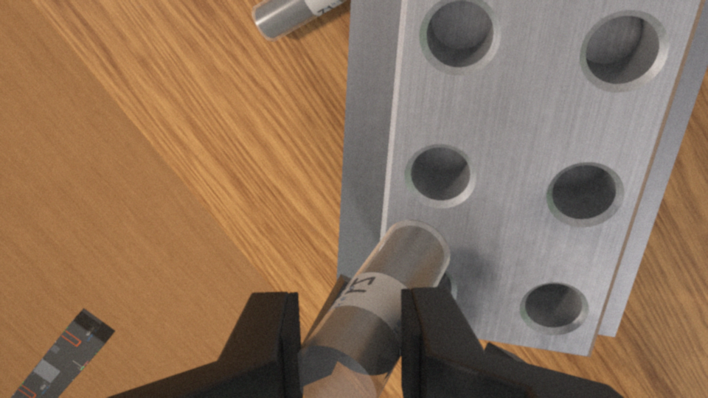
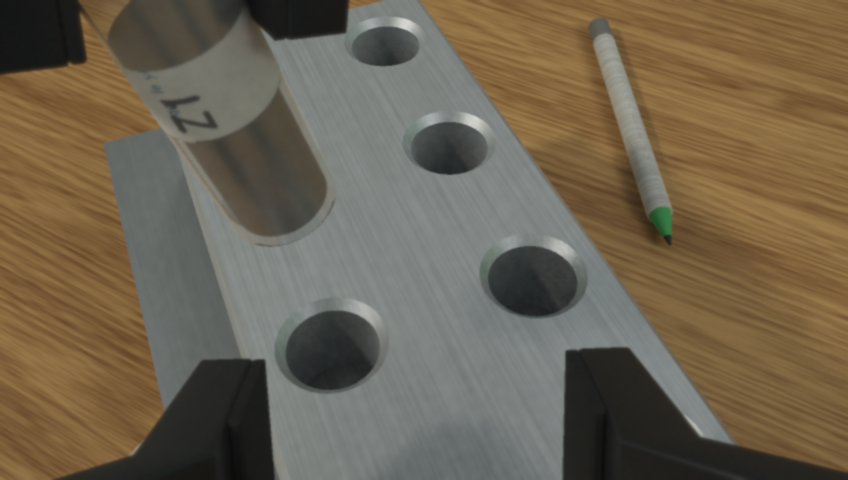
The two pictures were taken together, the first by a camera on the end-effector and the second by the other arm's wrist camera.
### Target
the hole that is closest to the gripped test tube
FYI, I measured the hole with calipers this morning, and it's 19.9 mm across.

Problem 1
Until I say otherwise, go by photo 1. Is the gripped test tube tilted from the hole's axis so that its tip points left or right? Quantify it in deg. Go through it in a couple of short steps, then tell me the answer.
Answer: Tip at [417, 248]
50 mm back along its center line: [341, 370]
If it were straight, that would be at [396, 382]
The difference has a component of 56.6 px left
At about 4.95 px/mm, that's 56.6 / 4.95 = 11.4 mm
Its back end leans asin(11.4 / 50) = 13° that way, so its tip points right
So: right, 13 degrees

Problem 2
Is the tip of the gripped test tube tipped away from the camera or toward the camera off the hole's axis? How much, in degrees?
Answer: toward, 1 degree

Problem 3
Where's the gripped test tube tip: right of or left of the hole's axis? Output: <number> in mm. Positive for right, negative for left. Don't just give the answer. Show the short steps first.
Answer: Tip at [417, 248], hole at [440, 177]
Gap along the axis ≈ 44.5 mm
Pushed straight in, it lands at [429, 176]
Its miss has a component of 10.9 px left
Scale that way ≈ 3.02 px/mm
Offset = 10.9 / 3.02 = 3.6 mm
So: -3.6
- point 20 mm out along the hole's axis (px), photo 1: [436, 205]
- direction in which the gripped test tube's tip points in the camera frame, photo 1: [0.40, -0.44, 0.81]
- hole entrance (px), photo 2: [331, 343]
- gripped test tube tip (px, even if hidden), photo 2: [285, 203]
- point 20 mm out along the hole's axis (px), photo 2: [321, 284]
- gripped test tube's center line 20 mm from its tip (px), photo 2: [237, 124]
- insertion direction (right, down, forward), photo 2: [0.02, 0.66, 0.75]
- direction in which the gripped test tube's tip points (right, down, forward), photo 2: [0.23, 0.57, 0.79]
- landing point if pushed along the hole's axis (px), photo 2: [315, 350]

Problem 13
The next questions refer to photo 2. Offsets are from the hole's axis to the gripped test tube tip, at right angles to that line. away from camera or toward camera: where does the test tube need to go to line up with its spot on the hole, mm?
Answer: away from camera, 1.0 mm

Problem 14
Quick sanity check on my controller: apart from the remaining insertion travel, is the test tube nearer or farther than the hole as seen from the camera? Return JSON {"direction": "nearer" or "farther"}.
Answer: {"direction": "nearer"}

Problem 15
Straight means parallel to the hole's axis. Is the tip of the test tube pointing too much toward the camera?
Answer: No

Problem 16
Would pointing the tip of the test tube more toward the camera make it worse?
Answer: No
